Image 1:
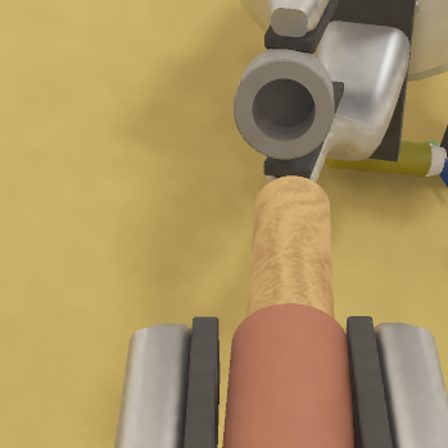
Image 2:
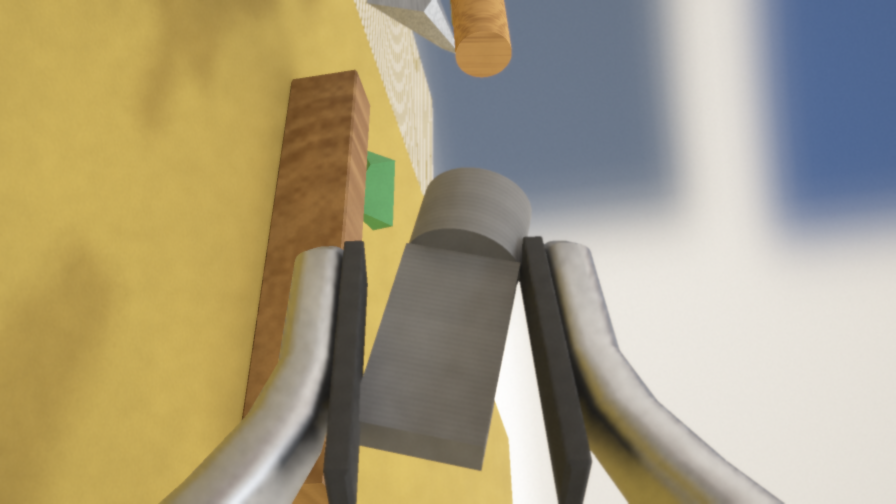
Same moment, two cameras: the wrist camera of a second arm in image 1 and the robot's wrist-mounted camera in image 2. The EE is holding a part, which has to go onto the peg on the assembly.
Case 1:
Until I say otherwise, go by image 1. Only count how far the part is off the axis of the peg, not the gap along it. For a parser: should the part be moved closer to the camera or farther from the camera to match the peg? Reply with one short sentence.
It should be moved closer to the camera.
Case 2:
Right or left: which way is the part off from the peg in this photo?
It's off to the left.
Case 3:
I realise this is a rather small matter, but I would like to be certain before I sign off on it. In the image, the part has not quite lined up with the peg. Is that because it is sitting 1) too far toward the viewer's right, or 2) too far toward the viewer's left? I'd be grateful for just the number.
2
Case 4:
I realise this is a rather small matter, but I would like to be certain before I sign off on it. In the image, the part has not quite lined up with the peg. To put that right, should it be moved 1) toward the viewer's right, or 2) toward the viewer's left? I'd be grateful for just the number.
1
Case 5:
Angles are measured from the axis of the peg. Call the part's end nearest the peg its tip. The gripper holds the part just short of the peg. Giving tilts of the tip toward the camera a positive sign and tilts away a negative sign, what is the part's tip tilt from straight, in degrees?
+15°
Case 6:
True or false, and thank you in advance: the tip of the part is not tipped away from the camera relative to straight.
True
